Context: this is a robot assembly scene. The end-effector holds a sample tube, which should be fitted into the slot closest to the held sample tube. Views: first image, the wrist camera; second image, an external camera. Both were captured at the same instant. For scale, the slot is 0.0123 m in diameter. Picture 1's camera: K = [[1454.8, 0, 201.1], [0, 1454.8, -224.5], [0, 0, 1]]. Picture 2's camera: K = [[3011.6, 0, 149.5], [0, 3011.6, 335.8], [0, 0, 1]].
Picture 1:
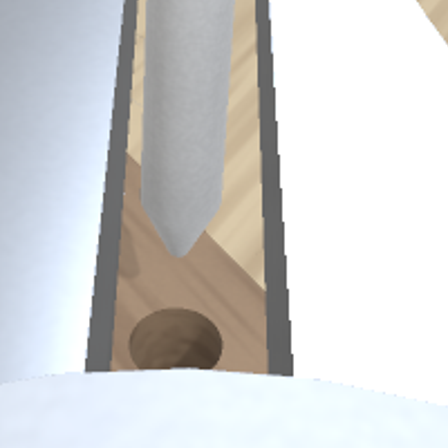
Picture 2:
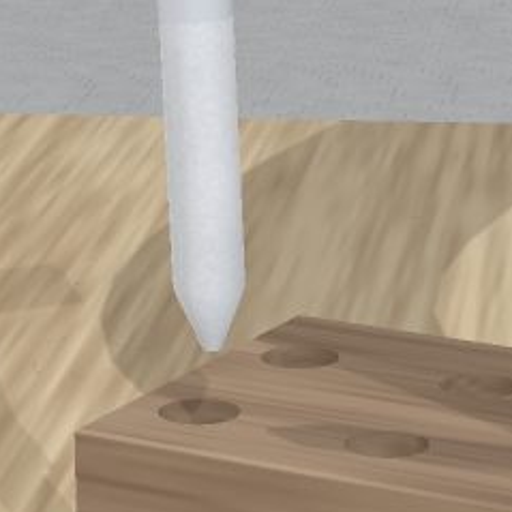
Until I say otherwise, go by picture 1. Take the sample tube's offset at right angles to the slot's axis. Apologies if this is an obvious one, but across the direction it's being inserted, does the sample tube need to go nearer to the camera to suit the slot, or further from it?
nearer
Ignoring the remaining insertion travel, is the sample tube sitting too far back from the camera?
Yes.
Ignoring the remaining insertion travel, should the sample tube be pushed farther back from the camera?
No.
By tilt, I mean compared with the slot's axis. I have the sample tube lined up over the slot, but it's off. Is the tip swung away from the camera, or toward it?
Away from the camera.
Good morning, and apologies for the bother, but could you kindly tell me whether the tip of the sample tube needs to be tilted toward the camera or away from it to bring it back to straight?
Toward
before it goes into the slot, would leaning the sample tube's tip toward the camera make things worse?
no
